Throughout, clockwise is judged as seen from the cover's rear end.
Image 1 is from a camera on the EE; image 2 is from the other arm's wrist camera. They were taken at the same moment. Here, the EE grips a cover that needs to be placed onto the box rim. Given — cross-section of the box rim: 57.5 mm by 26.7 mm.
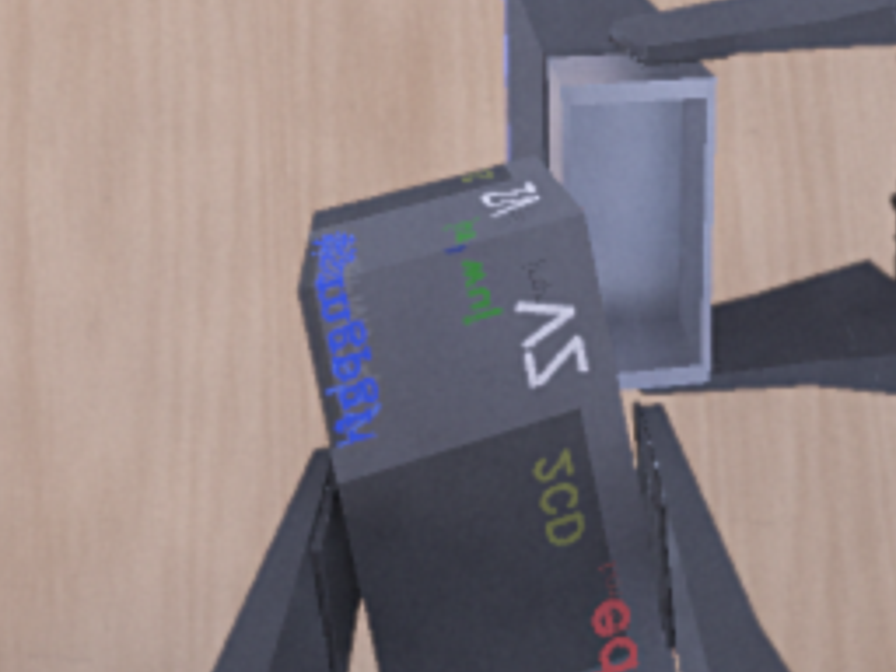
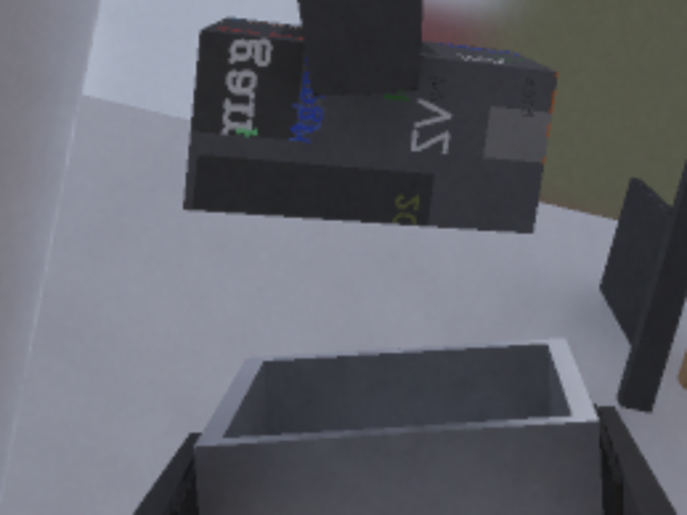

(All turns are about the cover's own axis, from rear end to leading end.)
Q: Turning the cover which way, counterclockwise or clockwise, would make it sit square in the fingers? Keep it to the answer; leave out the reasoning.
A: clockwise
